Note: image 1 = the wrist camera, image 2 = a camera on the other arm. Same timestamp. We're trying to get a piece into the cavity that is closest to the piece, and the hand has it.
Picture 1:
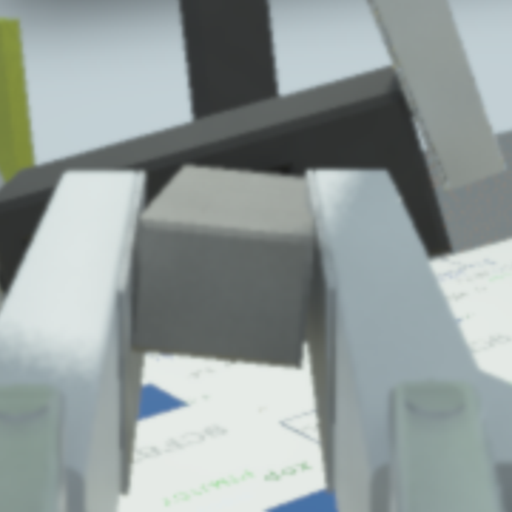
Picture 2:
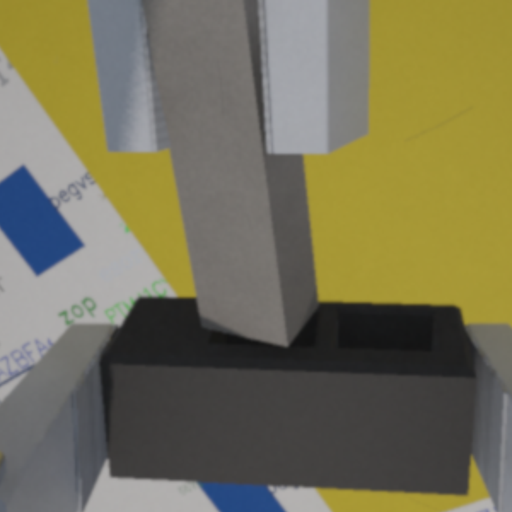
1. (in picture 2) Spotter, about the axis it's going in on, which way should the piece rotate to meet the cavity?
Counterclockwise
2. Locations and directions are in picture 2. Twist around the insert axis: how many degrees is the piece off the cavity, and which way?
22°, clockwise
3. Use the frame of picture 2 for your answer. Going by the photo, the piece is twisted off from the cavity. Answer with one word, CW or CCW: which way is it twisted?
CW
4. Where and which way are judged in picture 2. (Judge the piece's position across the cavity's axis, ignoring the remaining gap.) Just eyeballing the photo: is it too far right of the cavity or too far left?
It's too far left.
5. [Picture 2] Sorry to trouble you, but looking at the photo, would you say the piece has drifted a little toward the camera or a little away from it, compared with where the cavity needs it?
toward
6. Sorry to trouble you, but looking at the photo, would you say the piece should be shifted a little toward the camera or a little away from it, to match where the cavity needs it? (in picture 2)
away
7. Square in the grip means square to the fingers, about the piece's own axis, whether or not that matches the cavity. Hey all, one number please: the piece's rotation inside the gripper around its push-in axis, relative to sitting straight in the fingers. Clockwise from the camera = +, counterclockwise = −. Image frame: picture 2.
6°
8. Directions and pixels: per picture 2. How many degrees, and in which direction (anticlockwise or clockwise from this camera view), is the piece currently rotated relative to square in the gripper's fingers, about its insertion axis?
6°, clockwise
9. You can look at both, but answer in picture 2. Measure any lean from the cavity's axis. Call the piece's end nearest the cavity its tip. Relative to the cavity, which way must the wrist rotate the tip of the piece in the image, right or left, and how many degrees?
Left, 5 degrees
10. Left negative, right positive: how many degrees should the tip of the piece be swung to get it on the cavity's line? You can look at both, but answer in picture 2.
-5°
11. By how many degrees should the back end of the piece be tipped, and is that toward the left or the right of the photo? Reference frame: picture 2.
5°, toward the right.
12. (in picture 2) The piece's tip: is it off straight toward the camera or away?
Away, by 6°.
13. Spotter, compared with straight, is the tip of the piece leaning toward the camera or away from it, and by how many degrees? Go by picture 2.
Away from the camera, 6°
